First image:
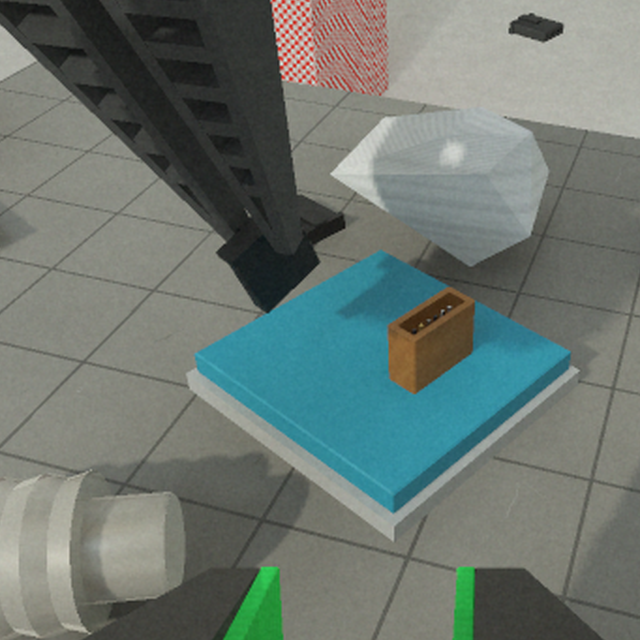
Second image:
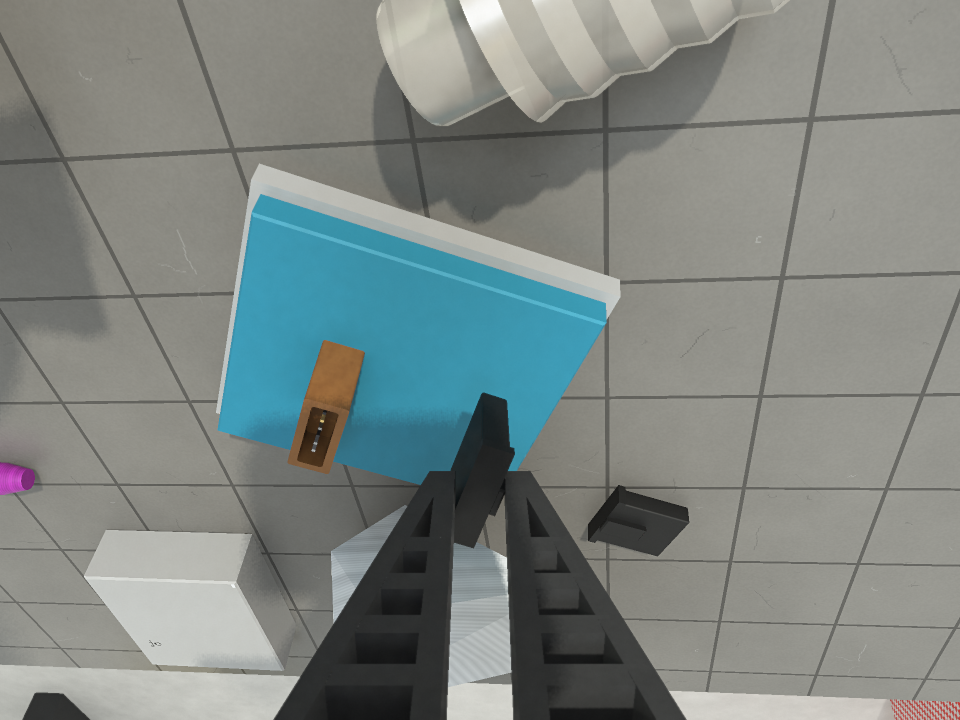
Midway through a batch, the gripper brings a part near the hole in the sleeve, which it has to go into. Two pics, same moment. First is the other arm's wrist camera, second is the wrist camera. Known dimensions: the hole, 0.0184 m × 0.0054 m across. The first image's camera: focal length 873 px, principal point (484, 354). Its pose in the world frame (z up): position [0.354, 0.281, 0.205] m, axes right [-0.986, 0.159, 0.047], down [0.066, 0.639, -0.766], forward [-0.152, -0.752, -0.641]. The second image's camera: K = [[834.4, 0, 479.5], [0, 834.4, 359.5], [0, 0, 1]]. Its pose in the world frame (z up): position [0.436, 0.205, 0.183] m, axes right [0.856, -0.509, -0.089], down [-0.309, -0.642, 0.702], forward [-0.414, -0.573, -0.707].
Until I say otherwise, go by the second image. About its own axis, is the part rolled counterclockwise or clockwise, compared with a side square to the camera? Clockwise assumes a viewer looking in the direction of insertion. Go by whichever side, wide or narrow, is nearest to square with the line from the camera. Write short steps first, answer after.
Across its leading end, its midline runs from (465, 432) to (490, 439)
Square to the camera, that would run from (464, 435) to (491, 436)
So it's rolled about 20° clockwise
Final answer: clockwise

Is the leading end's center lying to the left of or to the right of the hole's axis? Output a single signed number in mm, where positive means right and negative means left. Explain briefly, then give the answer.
Leading end at (478, 435), hole at (317, 438)
Gap along the axis ≈ 4.8 mm
Pushed straight in, it lands at (480, 416)
Its miss has a component of 155.4 px right
Scale that way ≈ 5.15 px/mm
Offset = 155.4 / 5.15 = 30.2 mm
Final answer: +30.2

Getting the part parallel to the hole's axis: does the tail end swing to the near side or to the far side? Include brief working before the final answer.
If it were straight, the part would be seen about 50° from end-on
It's seen about 30° from end-on
Its tail end leans 50 - 30 = 20° to the near side, so its leading end points to the far side
Final answer: far side

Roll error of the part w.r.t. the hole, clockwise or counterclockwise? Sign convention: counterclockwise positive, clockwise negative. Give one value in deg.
-1

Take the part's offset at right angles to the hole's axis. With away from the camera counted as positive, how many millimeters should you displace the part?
16.3 mm

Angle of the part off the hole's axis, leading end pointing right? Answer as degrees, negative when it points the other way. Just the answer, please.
-1

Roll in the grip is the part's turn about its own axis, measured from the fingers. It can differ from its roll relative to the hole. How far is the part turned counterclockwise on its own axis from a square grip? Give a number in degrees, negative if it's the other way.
-20
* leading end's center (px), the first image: (288, 283)
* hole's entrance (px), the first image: (432, 313)
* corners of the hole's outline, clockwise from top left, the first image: (397, 325), (449, 292), (466, 301), (413, 335)
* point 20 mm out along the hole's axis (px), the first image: (433, 241)
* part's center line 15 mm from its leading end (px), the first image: (265, 243)
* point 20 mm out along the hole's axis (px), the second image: (292, 522)
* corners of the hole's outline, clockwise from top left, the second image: (311, 406), (339, 413), (321, 467), (296, 460)
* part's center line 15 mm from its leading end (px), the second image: (478, 480)
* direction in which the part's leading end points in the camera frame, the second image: [0.00, -0.42, 0.91]
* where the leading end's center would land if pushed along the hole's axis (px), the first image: (290, 300)

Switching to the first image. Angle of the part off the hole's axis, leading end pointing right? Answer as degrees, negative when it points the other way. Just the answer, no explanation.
+14

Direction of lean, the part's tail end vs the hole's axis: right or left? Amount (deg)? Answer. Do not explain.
14° left

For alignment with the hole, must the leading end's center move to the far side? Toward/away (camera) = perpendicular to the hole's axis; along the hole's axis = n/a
no

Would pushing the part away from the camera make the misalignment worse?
Yes
